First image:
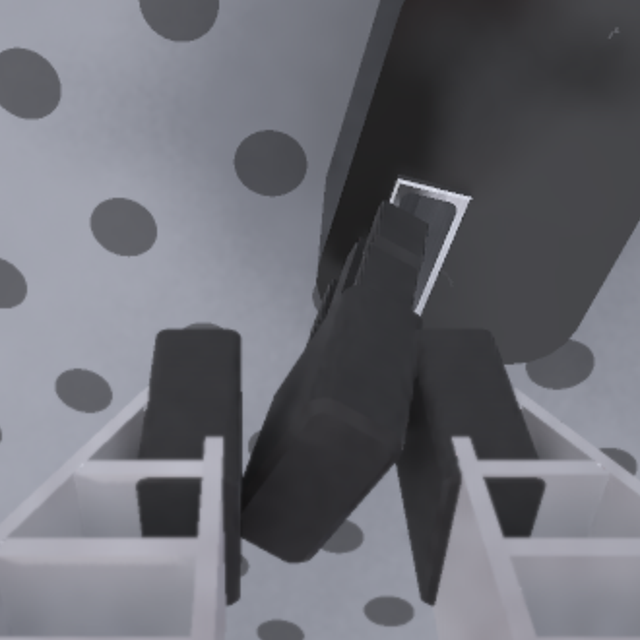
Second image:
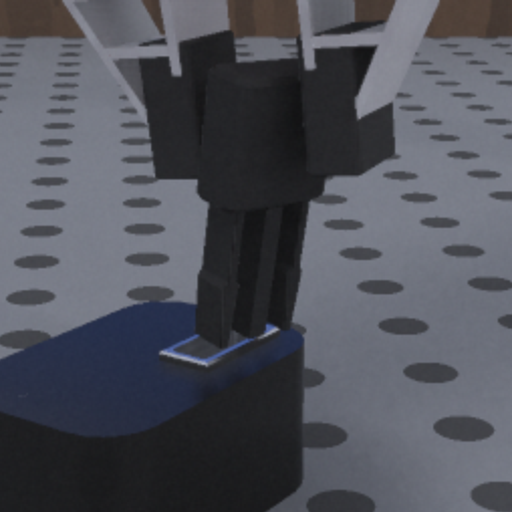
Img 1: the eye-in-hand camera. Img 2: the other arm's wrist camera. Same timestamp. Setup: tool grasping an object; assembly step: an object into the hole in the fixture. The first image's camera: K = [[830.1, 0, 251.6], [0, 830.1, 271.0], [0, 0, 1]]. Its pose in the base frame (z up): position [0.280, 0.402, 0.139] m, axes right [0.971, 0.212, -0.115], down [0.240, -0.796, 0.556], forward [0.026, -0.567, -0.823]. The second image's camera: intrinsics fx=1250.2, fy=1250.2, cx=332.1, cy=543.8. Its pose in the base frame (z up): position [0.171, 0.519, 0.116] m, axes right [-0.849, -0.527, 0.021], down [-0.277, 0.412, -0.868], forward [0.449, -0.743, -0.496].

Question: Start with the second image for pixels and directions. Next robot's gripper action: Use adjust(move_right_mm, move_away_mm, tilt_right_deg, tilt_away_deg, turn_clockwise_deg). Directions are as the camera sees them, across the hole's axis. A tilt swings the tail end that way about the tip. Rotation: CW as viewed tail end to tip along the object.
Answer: adjust(-4.2, 3.0, -8, 5, -12)
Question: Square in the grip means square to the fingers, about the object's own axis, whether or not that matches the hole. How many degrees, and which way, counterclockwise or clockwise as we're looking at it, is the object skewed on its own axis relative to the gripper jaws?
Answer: 24 degrees clockwise
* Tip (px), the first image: (376, 257)
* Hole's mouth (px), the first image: (409, 256)
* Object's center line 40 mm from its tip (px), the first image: (321, 441)
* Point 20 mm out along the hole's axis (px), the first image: (415, 338)
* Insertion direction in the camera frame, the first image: [0.12, -0.56, 0.82]
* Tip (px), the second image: (243, 331)
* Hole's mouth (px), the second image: (221, 338)
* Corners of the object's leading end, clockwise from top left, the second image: (193, 332), (264, 314), (291, 329), (220, 349)
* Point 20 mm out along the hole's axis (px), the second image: (218, 233)
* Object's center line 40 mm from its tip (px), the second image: (271, 115)
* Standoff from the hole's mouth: 2.6 mm
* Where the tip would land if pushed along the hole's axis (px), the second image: (243, 344)
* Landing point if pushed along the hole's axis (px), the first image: (376, 247)
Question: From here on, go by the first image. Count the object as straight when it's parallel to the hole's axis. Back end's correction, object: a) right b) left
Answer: a
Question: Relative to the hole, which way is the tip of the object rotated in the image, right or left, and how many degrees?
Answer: Right, 9 degrees
